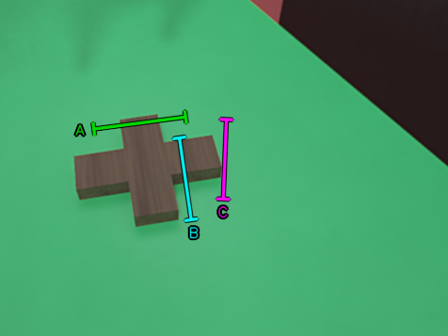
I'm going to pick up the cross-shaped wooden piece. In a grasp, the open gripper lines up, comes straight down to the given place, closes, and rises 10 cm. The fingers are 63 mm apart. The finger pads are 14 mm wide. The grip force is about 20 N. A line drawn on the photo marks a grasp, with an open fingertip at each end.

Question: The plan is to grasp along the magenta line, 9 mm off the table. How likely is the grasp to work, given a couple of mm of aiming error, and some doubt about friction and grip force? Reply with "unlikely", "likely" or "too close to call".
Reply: unlikely
